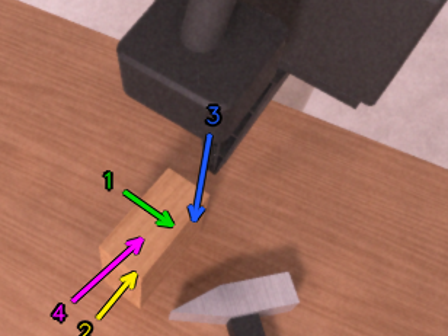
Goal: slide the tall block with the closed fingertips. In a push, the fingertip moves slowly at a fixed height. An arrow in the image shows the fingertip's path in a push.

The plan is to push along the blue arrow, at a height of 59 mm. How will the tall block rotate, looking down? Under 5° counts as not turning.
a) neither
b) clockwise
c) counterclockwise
b
